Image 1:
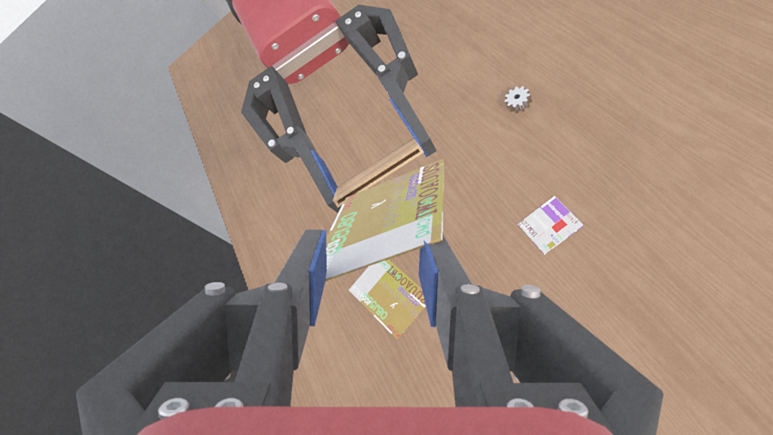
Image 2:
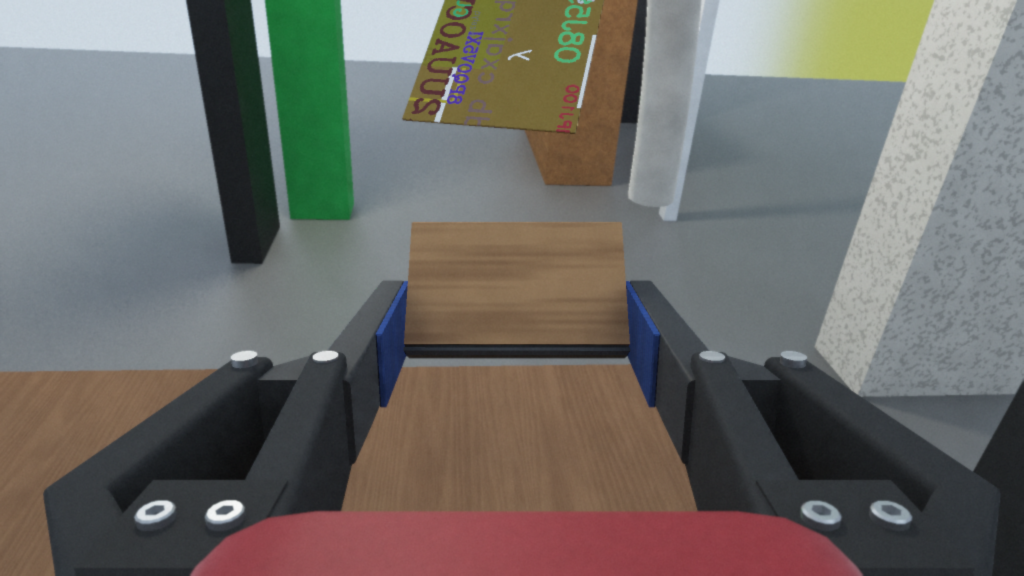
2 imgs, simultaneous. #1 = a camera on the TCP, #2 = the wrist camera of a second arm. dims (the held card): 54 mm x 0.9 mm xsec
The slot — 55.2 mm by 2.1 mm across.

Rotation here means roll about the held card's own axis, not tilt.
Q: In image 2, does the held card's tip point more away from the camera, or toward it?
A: toward
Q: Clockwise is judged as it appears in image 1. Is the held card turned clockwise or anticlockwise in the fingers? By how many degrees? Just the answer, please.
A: anticlockwise, 26°
